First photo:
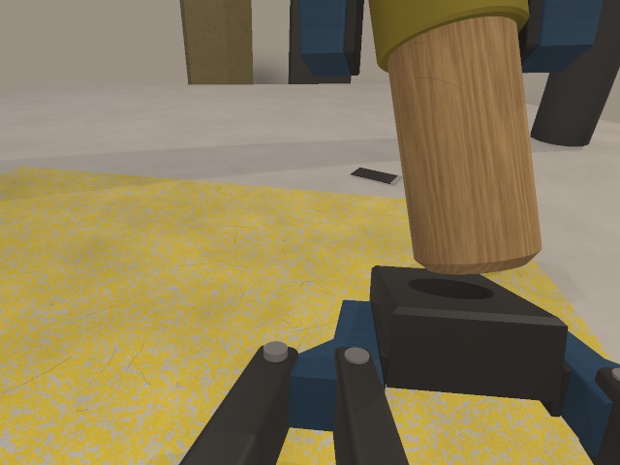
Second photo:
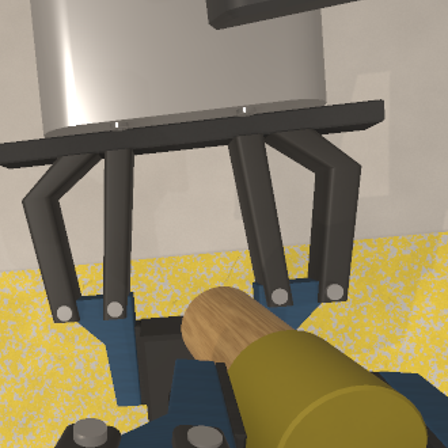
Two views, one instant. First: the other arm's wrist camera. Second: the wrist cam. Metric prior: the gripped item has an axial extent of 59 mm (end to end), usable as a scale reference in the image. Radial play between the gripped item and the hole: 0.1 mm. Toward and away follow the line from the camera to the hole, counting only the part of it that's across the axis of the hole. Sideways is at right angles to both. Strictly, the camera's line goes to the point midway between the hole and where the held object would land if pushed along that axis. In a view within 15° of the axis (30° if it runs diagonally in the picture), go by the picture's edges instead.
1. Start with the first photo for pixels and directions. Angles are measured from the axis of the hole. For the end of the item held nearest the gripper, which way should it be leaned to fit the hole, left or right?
right

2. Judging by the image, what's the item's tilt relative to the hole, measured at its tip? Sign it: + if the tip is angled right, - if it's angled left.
11°

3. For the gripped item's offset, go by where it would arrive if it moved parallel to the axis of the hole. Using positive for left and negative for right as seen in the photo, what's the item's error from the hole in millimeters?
-4.5 mm

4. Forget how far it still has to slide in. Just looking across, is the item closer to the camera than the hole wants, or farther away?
closer
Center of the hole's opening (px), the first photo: (449, 287)
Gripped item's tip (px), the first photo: (475, 263)
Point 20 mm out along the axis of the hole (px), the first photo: (456, 207)
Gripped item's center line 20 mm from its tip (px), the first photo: (460, 147)
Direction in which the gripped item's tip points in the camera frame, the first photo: [0.15, 0.99, 0.06]
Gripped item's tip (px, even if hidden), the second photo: (218, 322)
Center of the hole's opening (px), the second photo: (203, 402)
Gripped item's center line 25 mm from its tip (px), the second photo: (257, 363)
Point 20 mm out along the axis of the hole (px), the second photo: (211, 441)
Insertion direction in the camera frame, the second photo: [0.08, -0.24, 0.97]
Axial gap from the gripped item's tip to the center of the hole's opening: 10.9 mm
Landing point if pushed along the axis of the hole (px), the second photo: (213, 309)
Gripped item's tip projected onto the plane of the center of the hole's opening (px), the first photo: (469, 324)
